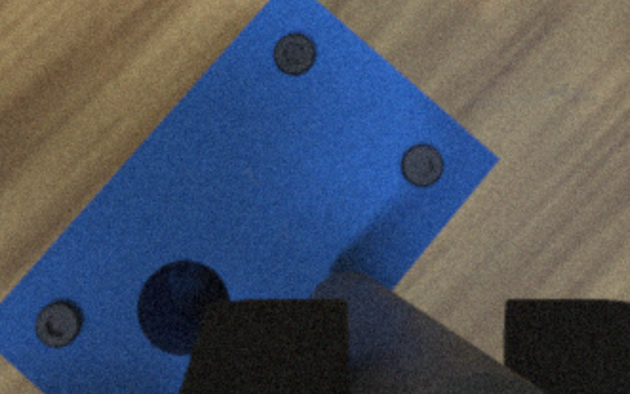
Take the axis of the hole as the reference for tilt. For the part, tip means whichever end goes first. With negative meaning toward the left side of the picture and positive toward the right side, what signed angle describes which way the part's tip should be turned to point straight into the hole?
+3°

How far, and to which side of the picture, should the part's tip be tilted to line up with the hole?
3° to the right

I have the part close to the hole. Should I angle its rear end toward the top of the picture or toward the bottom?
Bottom

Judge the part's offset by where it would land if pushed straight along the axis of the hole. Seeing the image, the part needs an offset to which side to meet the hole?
The left

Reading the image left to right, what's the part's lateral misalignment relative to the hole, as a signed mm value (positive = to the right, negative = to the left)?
+15 mm

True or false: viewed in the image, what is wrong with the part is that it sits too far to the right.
True
